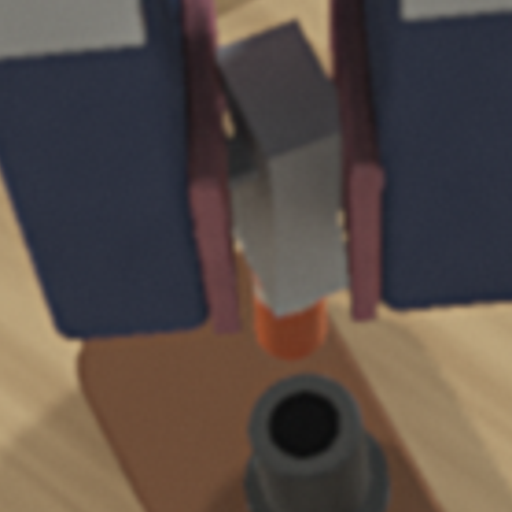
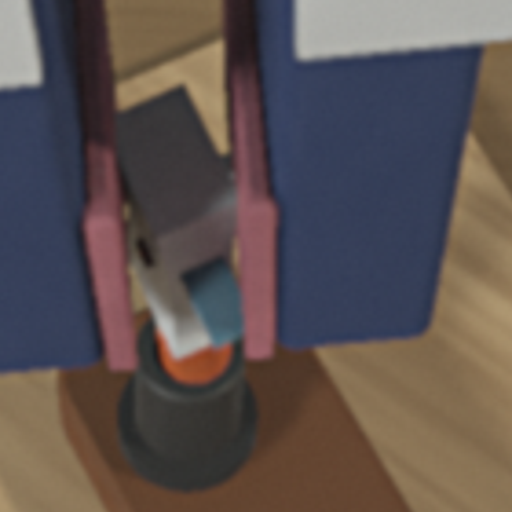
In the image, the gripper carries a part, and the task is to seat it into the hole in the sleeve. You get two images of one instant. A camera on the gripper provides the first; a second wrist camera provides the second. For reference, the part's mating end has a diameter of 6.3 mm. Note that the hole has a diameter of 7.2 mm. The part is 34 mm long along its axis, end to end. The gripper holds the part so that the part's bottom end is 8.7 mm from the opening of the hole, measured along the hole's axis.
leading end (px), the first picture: (291, 332)
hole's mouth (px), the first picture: (304, 424)
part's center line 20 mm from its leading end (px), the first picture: (286, 199)
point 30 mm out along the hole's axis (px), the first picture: (270, 268)
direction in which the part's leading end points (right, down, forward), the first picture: [0.04, 0.34, 0.94]
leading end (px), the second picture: (196, 352)
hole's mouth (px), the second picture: (190, 349)
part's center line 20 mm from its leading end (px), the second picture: (182, 248)
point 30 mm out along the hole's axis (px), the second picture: (196, 164)
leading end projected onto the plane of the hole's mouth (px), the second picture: (194, 397)
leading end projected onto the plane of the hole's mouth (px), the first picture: (299, 374)

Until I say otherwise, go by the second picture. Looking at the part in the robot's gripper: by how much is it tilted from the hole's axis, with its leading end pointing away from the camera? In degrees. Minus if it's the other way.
+4.8

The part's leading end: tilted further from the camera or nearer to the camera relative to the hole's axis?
further

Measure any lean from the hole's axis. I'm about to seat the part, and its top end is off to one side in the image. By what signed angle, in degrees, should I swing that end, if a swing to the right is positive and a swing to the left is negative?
4.3°

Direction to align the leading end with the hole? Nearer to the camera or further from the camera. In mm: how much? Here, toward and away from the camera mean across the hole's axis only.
5 mm further

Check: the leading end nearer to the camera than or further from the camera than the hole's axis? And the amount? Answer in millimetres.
5 mm nearer

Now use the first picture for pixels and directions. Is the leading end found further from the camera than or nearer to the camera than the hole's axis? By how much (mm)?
5 mm further

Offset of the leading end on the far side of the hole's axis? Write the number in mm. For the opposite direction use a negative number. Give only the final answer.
+5

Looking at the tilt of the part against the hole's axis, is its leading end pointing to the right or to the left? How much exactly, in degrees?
5.3 deg left

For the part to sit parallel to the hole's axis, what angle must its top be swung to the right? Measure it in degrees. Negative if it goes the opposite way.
-5.3
